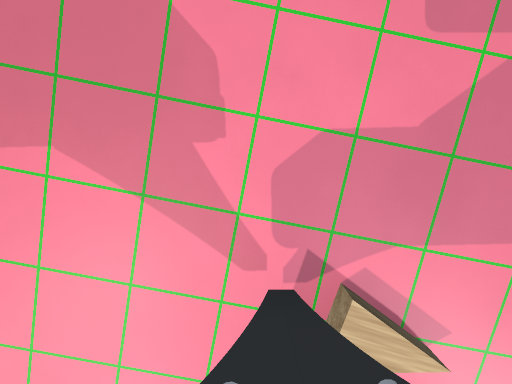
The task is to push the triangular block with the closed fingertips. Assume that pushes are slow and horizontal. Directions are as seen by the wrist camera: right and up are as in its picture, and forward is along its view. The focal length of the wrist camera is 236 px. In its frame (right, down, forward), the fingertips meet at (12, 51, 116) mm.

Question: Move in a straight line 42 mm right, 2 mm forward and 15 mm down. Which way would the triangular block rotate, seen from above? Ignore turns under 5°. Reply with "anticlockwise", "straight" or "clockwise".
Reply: clockwise

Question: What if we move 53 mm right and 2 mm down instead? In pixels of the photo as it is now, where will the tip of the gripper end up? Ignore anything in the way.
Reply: (387, 300)

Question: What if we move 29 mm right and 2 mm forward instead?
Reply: (338, 294)

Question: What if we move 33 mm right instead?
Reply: (348, 296)
